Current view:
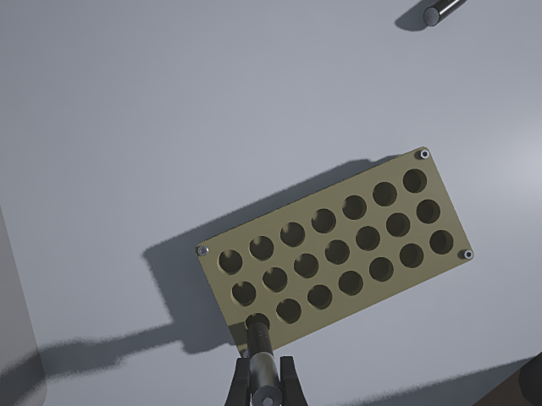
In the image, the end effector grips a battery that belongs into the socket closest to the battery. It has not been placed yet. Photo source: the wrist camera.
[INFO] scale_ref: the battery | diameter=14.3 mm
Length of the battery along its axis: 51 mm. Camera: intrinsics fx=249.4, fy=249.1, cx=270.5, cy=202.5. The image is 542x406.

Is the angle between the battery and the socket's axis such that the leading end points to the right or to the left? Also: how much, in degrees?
left, 7°

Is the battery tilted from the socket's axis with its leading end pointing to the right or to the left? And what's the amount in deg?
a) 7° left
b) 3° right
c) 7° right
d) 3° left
a

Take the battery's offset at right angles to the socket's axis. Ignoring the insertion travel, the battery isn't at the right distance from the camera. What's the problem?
It's too far from the camera.

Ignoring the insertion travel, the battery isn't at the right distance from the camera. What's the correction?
Bring it closer to the camera.

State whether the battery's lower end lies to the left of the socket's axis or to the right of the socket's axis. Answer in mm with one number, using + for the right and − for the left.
0.3

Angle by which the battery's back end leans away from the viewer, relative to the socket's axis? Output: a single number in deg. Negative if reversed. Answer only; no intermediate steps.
6

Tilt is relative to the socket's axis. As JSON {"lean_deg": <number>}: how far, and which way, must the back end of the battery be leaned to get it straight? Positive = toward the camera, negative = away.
{"lean_deg": 6}

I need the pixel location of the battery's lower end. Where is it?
(257, 332)

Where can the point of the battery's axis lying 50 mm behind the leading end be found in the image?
(267, 400)

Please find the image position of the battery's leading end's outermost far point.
(256, 342)

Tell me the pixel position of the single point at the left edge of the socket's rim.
(244, 325)

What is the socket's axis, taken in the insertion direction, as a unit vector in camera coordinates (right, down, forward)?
[-0.03, 0.02, 1.00]

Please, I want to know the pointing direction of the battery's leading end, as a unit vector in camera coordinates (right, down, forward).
[-0.15, -0.10, 0.98]

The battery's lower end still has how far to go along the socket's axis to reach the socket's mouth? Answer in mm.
3.3 mm

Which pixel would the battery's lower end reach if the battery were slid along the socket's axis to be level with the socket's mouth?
(257, 329)

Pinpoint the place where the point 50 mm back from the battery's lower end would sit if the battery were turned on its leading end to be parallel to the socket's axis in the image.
(254, 388)

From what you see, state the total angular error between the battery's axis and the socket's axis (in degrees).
9°
